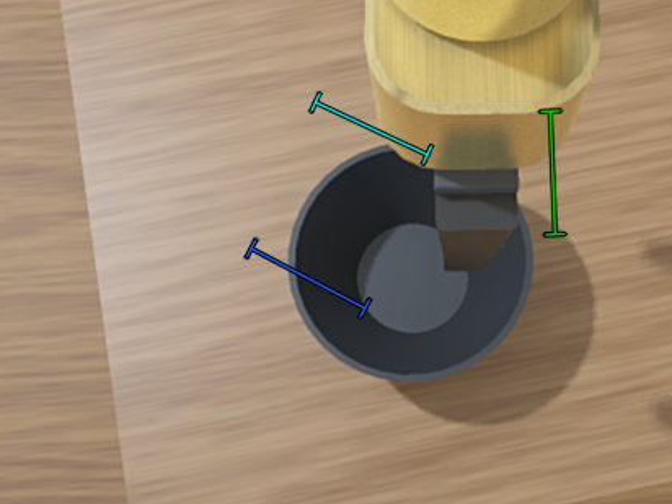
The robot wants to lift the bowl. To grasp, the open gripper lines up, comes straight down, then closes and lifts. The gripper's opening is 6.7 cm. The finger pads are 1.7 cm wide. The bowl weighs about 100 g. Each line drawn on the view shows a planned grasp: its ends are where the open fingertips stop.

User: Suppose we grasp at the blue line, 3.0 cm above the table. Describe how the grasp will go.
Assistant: It swings in the fingers, since they grip too far from its center of mass.
